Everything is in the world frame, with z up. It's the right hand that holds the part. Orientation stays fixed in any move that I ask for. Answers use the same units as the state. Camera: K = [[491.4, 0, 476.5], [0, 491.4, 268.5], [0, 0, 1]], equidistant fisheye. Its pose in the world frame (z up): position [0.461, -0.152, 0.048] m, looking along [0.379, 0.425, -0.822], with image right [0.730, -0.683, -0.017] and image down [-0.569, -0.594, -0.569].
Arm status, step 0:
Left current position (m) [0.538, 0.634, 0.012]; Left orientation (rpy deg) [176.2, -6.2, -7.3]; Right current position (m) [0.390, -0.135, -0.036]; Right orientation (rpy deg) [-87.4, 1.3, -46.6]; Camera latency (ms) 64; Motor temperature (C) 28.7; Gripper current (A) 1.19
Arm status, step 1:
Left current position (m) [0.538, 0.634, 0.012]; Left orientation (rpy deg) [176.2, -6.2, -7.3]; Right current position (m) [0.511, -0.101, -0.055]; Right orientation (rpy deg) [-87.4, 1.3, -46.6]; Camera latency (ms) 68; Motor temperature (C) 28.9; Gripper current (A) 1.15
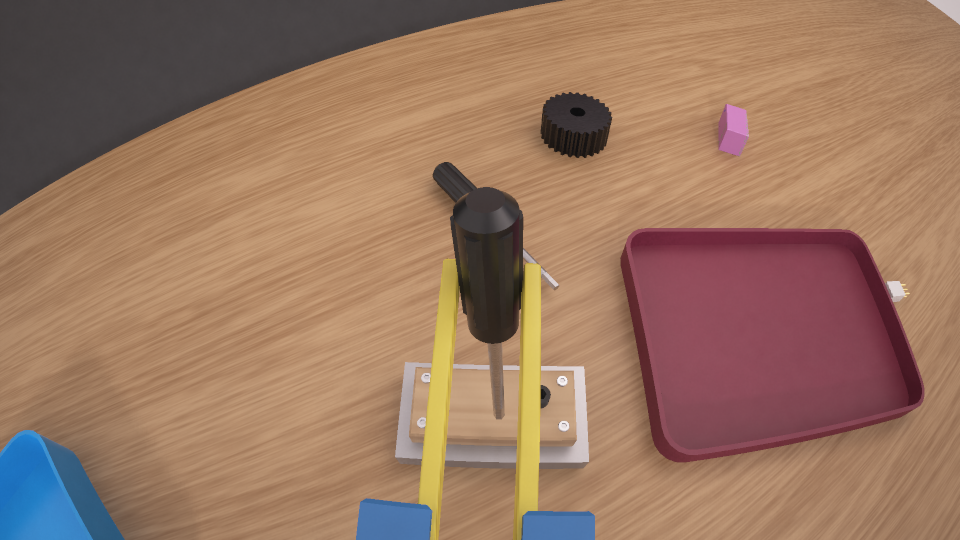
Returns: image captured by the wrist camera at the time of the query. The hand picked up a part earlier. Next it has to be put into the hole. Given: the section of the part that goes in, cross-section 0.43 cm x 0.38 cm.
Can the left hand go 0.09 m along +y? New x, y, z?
[0.538, 0.724, 0.012]

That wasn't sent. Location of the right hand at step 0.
[0.390, -0.135, -0.036]

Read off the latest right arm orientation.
[-87.4, 1.3, -46.6]

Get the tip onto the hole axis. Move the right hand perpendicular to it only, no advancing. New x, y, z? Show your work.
Now at [0.511, -0.101, -0.055]
Move by [0.019, -0.005, 0.000]
x: 0.511 + 0.019 = 0.530
y: -0.101 - 0.005 = -0.106
z: -0.055 + 0.000 = -0.055
=> [0.530, -0.106, -0.055]
